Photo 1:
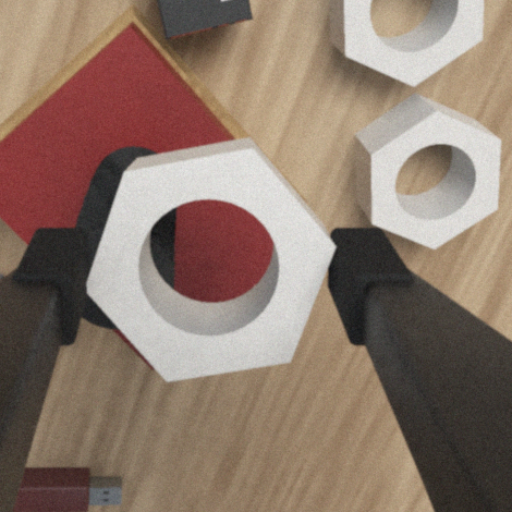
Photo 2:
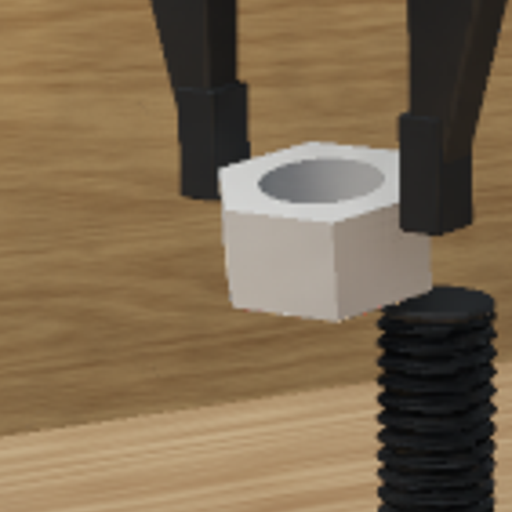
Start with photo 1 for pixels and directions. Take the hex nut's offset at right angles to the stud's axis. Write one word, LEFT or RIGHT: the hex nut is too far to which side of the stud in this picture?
RIGHT

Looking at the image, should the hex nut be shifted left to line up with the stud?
Yes

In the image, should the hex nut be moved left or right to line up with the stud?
Left

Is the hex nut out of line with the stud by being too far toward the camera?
Yes

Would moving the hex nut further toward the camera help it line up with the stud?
No

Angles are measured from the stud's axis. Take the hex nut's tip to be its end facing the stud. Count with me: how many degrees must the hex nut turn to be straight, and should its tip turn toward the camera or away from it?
9 degrees, toward the camera.

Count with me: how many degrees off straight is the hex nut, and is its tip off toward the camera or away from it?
9 degrees, away from the camera.

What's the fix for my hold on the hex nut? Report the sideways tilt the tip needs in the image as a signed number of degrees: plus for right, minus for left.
-4°

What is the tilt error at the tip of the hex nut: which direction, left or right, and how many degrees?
Right, 4°
